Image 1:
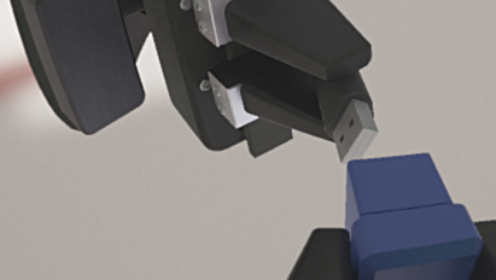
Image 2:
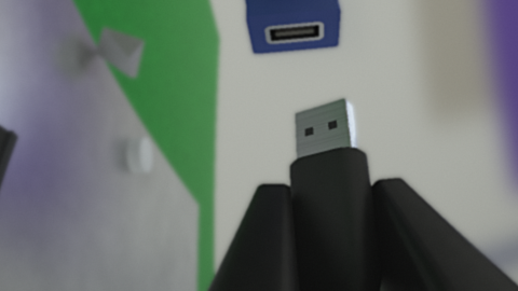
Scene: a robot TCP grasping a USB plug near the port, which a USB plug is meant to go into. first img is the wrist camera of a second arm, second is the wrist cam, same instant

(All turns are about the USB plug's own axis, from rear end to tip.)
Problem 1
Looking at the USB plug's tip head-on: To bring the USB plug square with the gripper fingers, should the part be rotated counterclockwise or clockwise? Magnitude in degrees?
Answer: Counterclockwise, 30°
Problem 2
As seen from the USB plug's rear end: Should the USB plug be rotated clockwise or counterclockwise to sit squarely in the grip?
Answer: Clockwise
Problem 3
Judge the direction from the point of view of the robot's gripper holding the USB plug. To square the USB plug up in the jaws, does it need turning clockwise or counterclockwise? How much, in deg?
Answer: Clockwise, 30°
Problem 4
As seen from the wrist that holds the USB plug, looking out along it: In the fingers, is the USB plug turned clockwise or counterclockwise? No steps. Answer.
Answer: Counterclockwise
